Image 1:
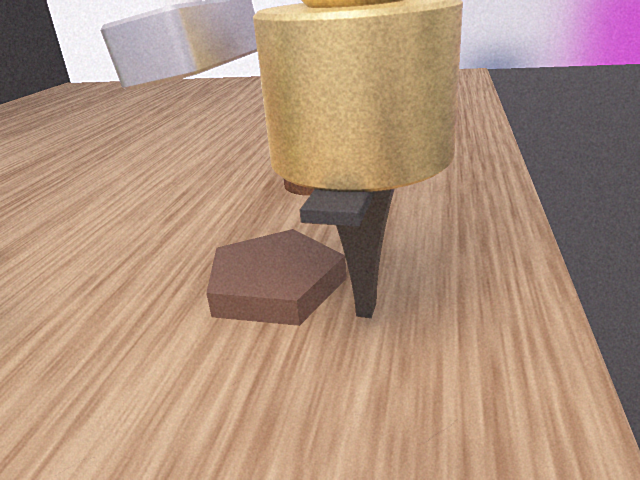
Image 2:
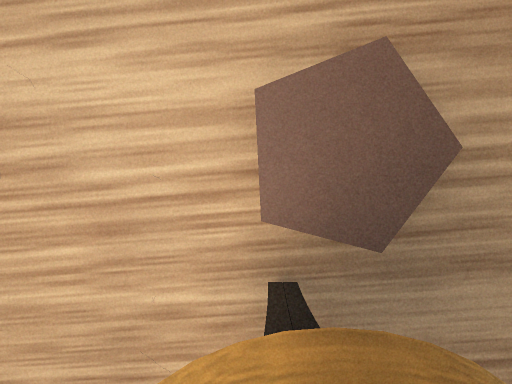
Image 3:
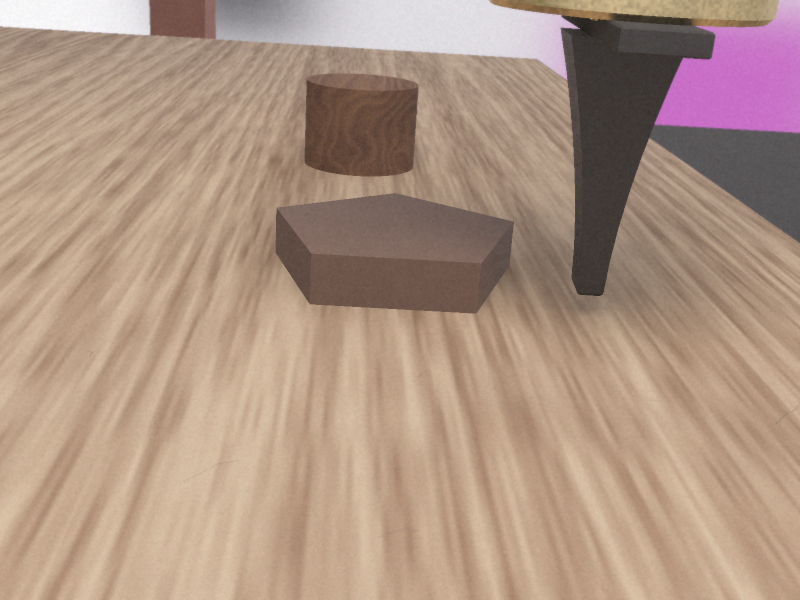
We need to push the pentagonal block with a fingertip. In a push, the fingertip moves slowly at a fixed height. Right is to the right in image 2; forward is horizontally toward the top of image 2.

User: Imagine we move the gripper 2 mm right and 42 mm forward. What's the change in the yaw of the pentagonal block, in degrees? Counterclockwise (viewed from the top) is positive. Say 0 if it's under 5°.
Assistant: -11

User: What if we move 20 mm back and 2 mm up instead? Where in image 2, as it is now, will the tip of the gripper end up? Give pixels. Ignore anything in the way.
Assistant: (282, 333)
